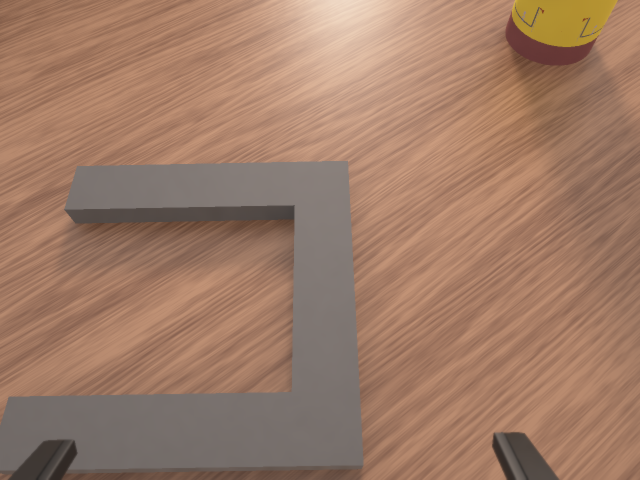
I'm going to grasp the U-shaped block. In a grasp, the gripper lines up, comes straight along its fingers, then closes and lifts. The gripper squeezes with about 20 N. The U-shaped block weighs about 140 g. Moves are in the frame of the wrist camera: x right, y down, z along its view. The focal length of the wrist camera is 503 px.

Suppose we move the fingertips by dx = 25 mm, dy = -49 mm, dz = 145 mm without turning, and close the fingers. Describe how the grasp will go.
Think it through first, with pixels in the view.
Open fingertips: (260, 236) and (444, 232)
Their height above the table: 8 mm
Way in: clear.
The fingers overlap it by 11 mm from their tips.
Width at the pads: 29 mm
Once gripped, the pads press on it about 5° from head-on.
Weight: about 140 g
Center of mass: (229, 296)
The pads can hold that.
Answer: It's held firmly, and lifts cleanly.

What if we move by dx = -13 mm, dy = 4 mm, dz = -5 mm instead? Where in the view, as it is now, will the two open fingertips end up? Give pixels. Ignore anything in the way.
(9, 474) and (441, 467)
